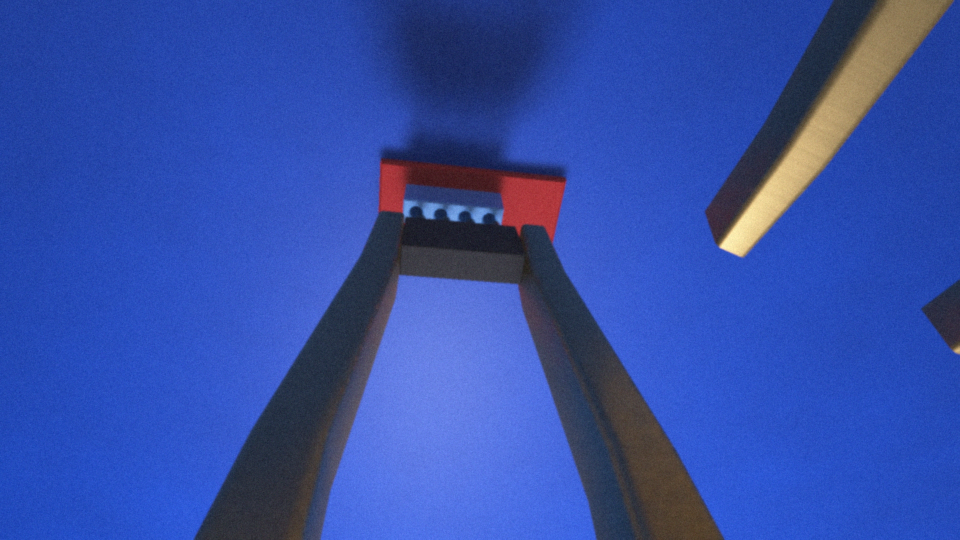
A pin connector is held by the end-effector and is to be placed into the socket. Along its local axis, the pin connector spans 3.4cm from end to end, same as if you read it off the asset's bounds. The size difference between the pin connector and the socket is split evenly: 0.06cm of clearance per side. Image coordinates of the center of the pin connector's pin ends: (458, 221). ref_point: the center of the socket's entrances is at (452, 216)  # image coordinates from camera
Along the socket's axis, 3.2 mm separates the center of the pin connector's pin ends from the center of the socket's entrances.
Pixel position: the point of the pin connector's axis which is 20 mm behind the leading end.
(460, 245)
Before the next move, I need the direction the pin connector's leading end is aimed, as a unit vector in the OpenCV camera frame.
[-0.07, -0.42, 0.91]
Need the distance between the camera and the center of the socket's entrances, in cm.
17.8 cm
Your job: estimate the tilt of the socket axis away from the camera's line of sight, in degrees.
25
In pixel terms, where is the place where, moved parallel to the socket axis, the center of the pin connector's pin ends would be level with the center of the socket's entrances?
(457, 217)
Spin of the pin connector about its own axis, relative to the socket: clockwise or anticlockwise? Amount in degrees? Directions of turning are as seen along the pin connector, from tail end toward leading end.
0 degrees
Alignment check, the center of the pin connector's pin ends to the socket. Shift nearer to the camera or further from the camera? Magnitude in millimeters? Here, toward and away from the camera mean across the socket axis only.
0.5 mm nearer
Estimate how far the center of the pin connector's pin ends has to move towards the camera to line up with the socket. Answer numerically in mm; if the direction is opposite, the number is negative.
+0.5
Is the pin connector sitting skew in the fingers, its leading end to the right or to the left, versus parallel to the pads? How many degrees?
1 degree left
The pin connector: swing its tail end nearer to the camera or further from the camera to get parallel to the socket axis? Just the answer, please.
Further
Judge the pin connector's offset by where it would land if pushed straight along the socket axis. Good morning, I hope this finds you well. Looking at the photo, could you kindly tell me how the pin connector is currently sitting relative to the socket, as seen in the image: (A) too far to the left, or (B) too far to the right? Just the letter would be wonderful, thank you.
B
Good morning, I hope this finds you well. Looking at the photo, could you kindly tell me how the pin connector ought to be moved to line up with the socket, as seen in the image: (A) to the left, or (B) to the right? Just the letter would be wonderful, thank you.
A
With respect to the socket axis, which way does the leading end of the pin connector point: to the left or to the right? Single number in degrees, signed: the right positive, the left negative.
-1
